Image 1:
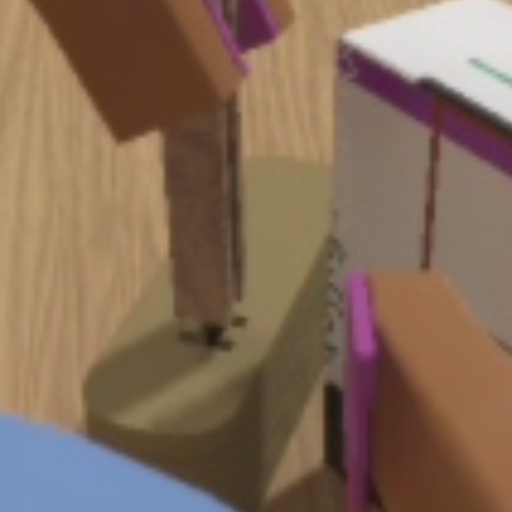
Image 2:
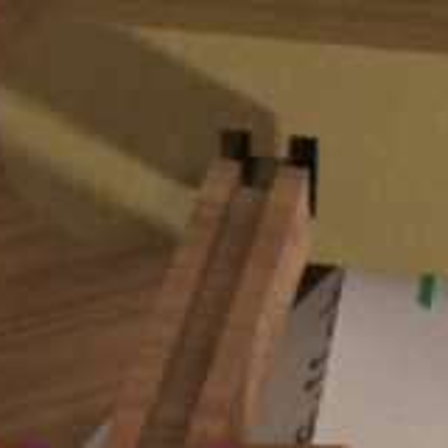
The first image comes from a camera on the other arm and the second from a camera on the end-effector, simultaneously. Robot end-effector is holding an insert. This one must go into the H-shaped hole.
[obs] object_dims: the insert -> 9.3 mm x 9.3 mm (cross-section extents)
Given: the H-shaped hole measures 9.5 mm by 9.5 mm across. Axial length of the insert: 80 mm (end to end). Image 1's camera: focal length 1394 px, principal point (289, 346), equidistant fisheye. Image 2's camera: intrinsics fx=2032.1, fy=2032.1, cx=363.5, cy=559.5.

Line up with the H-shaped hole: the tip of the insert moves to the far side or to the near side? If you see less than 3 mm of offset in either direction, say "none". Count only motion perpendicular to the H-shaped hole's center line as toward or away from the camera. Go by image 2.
none
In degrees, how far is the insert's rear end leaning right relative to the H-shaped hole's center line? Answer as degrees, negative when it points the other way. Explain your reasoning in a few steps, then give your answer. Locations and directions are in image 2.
Leading end at (261, 203)
30 mm back along its center line: (190, 410)
If it were straight, that would be at (210, 413)
The difference has a component of 20.6 px left
At about 11.72 px/mm, that's 20.6 / 11.72 = 1.8 mm
Its rear end leans asin(1.8 / 30) = 3° that way, so its leading end points right
Final answer: -3
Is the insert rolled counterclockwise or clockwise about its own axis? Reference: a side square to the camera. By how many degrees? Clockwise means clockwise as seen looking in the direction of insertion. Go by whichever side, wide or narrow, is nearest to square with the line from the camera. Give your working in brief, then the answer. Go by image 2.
Across its leading end, its midline runs from (214, 198) to (309, 208)
Square to the camera, that would run from (215, 186) to (307, 220)
So it's rolled about 17° counterclockwise
Final answer: counterclockwise, 17°
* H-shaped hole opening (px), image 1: (212, 329)
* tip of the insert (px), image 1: (211, 305)
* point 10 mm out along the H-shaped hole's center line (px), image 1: (210, 279)
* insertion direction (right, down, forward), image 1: [-0.01, 0.79, 0.62]
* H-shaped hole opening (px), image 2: (268, 174)
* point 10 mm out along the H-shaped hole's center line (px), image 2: (253, 236)
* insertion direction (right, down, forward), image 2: [0.11, -0.72, 0.68]
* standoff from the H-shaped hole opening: 4.8 mm
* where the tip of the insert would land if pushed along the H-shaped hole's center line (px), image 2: (268, 173)
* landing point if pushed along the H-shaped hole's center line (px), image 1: (212, 329)
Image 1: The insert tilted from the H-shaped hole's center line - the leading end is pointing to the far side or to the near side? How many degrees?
far side, 3°
